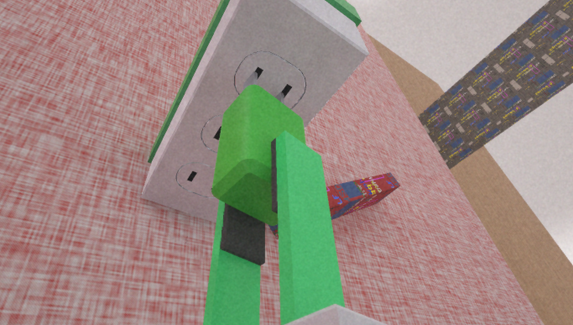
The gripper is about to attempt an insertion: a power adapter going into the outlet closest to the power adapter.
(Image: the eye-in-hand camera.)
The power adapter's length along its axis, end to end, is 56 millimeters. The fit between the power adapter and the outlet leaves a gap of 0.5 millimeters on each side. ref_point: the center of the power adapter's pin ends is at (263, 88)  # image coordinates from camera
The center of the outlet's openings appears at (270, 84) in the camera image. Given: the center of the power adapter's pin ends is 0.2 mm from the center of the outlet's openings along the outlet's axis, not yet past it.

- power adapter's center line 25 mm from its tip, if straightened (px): (264, 129)
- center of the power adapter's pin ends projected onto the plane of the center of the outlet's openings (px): (263, 87)
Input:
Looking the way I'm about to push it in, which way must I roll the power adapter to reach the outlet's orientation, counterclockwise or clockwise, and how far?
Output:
Counterclockwise, 8°.
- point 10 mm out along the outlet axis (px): (270, 99)
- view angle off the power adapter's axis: 31°
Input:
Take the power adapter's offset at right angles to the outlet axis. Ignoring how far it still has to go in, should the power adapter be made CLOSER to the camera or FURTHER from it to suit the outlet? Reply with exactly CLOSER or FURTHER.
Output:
CLOSER
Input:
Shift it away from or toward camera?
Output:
Toward
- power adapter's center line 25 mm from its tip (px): (263, 129)
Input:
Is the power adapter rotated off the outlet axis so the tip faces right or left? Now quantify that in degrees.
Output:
1° right
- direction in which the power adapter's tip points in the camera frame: [0.00, -0.75, 0.66]
